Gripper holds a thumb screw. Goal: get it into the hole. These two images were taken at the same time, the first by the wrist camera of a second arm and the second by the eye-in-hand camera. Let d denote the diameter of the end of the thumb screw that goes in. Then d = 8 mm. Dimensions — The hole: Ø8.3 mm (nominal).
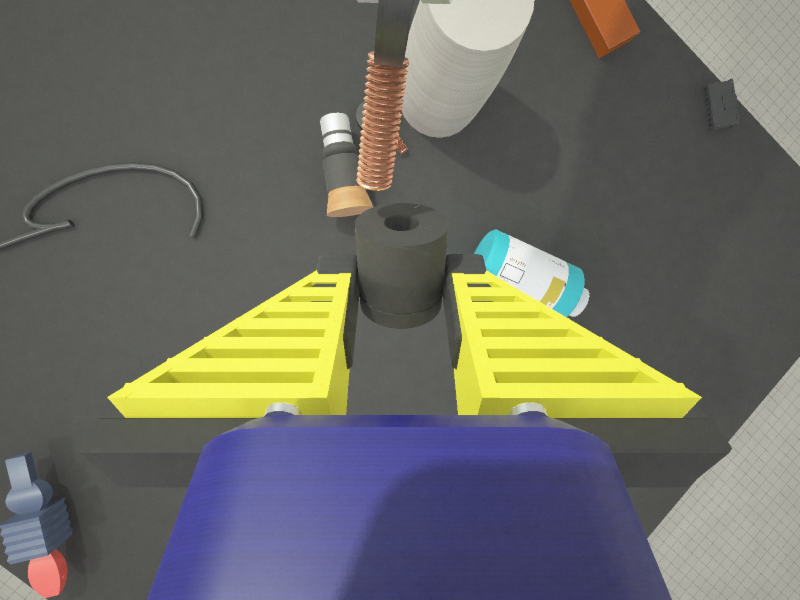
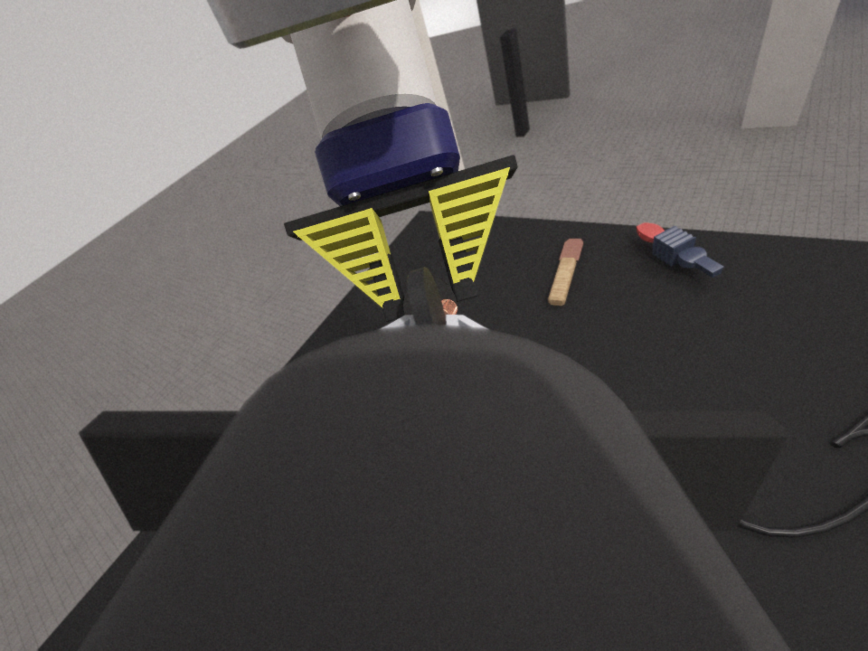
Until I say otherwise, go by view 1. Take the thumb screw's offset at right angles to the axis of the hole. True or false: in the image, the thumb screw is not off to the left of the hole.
False
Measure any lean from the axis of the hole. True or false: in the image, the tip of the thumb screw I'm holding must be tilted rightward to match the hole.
True
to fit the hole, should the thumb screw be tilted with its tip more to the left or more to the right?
right
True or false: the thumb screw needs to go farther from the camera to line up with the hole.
False
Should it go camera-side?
Yes.
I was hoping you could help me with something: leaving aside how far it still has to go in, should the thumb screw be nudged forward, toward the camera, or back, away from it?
forward
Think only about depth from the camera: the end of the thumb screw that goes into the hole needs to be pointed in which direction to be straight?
Toward the camera
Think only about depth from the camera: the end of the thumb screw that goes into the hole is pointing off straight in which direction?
Away from the camera
